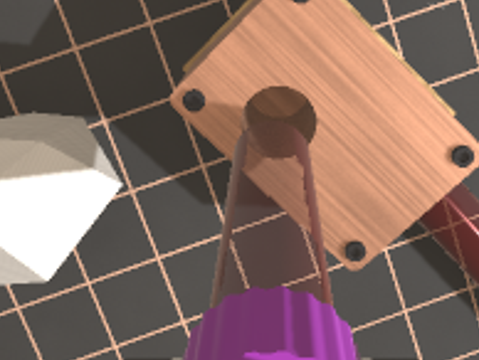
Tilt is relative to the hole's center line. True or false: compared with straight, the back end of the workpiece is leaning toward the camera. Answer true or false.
false
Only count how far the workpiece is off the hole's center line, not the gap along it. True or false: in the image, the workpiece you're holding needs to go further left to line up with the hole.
False
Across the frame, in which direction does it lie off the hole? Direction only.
left
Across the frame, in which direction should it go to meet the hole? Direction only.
right
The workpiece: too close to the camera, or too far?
Too far
